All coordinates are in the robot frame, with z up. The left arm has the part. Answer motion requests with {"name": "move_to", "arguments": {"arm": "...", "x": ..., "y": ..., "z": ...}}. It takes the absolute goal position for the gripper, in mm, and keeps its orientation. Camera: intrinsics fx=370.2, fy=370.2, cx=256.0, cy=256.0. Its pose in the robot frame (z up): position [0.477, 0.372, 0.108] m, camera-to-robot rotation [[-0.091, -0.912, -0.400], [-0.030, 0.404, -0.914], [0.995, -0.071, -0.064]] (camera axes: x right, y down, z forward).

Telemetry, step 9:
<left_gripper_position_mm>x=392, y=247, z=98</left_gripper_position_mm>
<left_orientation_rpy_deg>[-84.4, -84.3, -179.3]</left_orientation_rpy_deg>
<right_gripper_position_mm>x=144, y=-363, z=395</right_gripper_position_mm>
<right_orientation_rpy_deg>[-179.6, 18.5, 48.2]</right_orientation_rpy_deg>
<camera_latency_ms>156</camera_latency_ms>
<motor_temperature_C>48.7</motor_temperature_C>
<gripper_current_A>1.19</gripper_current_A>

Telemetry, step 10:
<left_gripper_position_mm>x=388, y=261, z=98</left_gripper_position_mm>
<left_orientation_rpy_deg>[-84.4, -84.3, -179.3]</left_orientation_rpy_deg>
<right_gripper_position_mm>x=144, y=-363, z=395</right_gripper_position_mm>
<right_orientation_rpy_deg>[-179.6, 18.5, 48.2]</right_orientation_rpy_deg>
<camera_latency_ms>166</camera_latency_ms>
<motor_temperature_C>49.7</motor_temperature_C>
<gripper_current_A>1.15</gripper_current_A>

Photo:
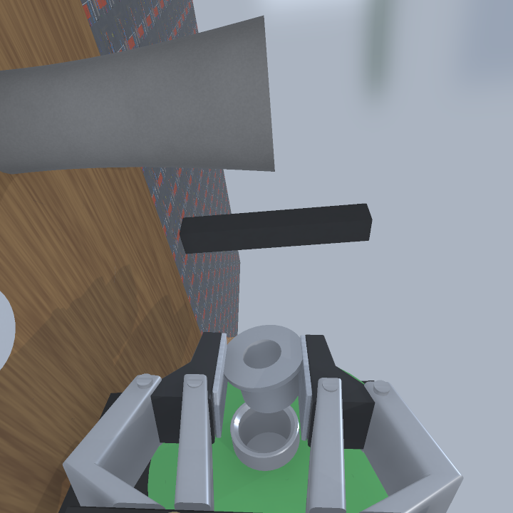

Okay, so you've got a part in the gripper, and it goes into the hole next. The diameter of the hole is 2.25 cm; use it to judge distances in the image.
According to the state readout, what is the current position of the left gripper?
x=388, y=261, z=98
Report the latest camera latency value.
166 ms
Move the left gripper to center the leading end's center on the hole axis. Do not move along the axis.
{"name": "move_to", "arguments": {"arm": "left", "x": 389, "y": 256, "z": 93}}
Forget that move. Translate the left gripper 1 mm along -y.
{"name": "move_to", "arguments": {"arm": "left", "x": 388, "y": 260, "z": 98}}
